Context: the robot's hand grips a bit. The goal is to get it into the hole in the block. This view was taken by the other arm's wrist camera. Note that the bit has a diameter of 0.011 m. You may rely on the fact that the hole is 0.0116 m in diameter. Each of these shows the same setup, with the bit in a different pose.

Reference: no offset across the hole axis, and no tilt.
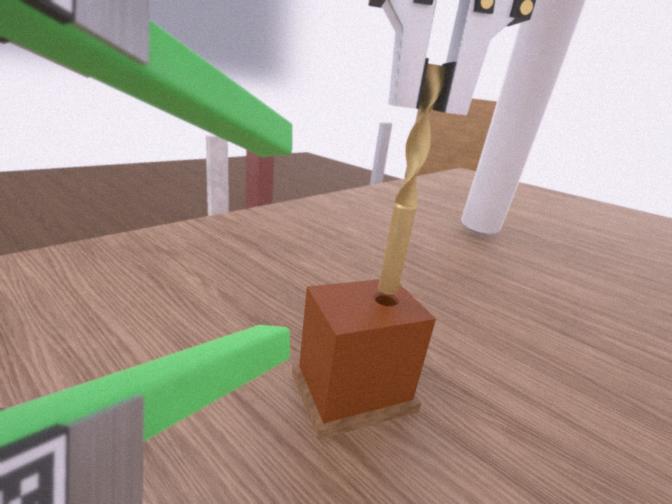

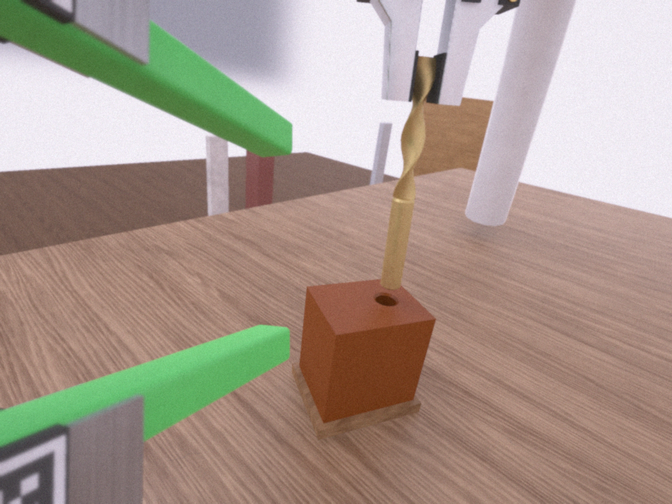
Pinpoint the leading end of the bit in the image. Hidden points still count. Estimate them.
(390, 285)
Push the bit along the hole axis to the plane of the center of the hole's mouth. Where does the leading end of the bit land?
(387, 298)
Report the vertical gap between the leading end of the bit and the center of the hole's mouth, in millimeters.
7.7 mm

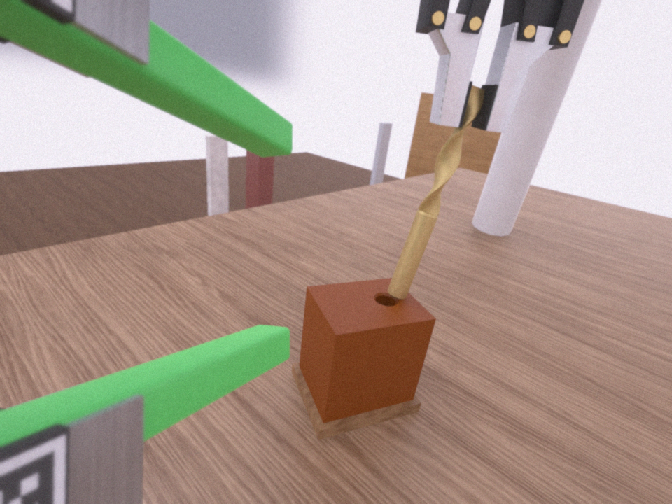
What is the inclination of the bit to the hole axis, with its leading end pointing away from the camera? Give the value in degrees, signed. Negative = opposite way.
-6
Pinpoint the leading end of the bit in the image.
(396, 295)
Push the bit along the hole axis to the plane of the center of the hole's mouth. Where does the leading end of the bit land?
(395, 296)
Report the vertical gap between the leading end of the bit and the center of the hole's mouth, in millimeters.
0.9 mm

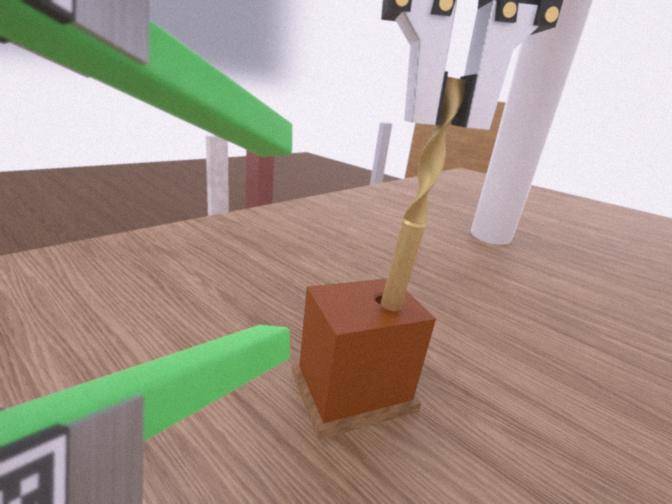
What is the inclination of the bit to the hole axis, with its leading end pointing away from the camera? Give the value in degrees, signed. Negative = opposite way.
2
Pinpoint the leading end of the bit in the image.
(390, 306)
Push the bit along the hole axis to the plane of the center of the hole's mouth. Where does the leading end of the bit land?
(390, 307)
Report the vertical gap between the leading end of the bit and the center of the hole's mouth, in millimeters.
0.8 mm

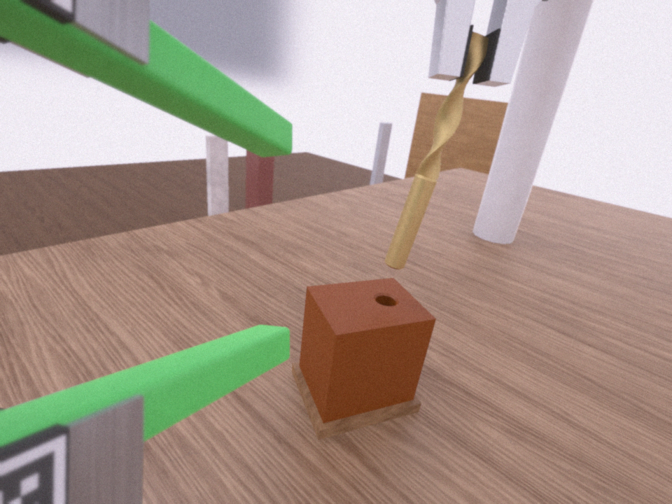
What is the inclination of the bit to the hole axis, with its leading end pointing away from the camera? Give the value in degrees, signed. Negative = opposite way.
-3
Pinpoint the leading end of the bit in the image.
(393, 265)
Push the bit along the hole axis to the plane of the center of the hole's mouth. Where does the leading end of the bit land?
(387, 296)
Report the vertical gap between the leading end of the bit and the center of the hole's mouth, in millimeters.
19.5 mm

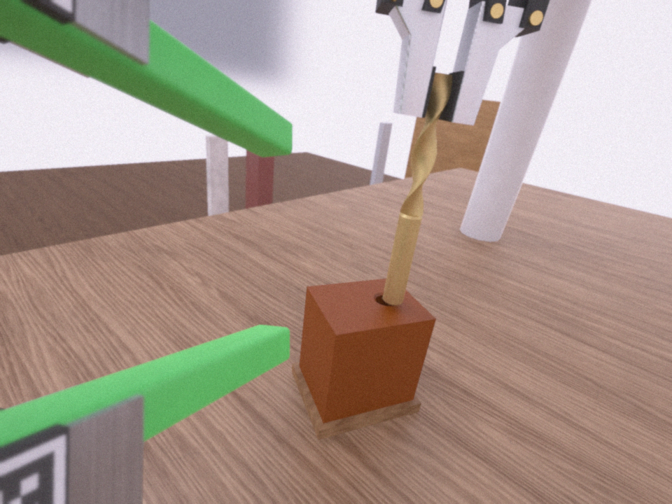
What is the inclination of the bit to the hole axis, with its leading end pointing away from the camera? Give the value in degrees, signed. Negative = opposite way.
0
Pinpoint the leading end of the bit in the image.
(392, 301)
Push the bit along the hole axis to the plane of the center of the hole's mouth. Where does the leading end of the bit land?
(391, 304)
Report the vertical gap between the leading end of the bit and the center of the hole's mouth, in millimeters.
2.0 mm

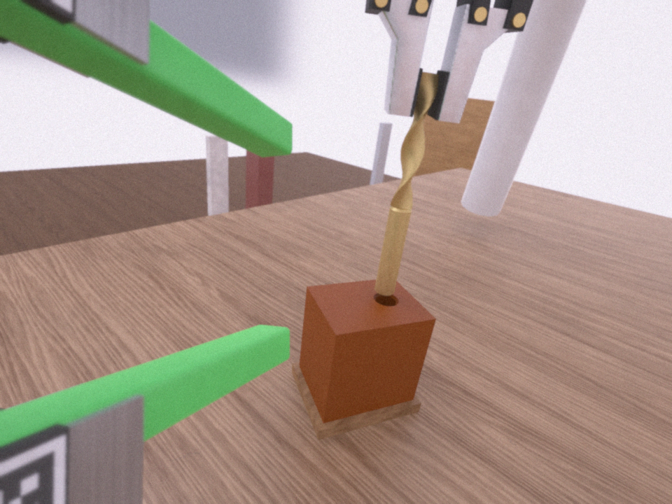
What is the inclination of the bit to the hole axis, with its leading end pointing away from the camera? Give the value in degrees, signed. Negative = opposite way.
0
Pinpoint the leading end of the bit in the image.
(384, 291)
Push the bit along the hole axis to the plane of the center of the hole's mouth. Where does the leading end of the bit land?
(383, 295)
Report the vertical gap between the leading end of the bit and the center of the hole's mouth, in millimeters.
2.1 mm

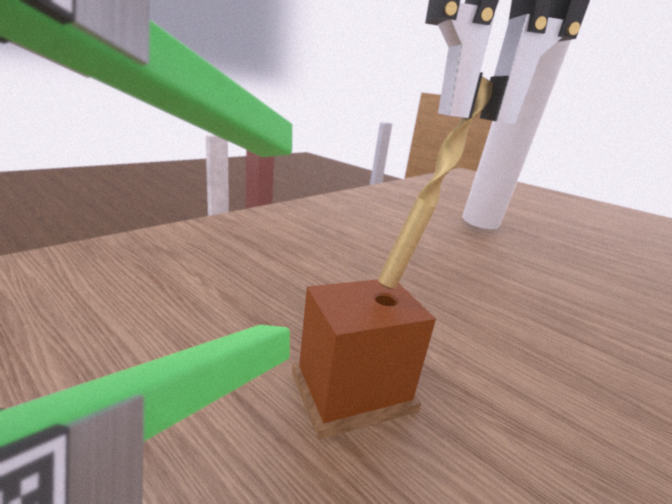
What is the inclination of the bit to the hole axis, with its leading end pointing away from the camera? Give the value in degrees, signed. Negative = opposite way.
-11
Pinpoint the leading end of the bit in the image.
(386, 284)
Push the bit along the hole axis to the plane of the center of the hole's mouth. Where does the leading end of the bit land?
(383, 297)
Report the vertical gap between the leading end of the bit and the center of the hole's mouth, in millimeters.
7.9 mm
